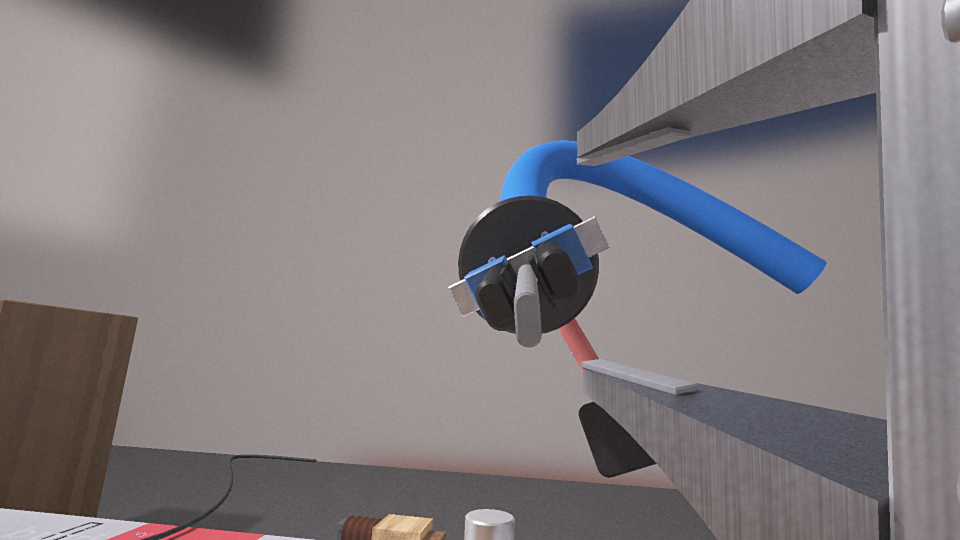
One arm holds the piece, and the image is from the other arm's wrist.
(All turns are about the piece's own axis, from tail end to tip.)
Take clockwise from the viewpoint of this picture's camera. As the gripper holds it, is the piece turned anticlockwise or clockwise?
Clockwise

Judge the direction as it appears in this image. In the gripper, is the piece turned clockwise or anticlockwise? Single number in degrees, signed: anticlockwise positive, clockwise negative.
-21.9
